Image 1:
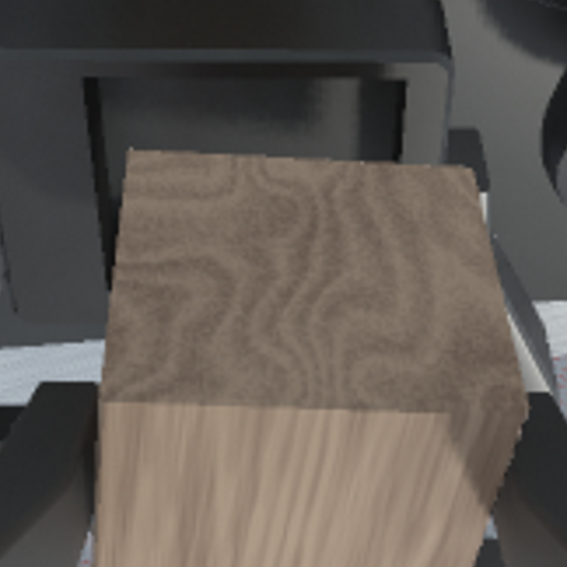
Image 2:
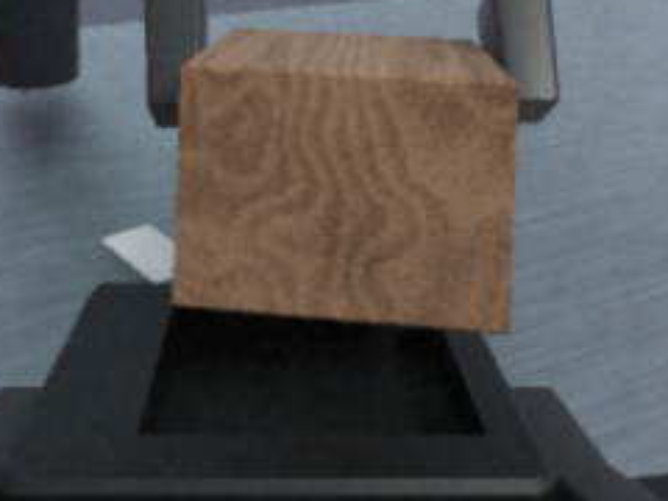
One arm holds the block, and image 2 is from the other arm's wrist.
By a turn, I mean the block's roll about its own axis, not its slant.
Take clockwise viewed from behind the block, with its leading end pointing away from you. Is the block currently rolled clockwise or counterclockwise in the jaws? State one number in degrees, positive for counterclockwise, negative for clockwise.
-6
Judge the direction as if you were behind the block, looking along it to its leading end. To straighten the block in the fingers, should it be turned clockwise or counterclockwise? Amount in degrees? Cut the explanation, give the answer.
6° counterclockwise
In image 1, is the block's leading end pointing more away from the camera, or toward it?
Away
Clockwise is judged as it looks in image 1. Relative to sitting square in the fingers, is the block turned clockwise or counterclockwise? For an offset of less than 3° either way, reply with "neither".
Clockwise
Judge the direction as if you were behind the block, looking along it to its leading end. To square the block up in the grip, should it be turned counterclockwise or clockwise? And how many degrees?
6° counterclockwise
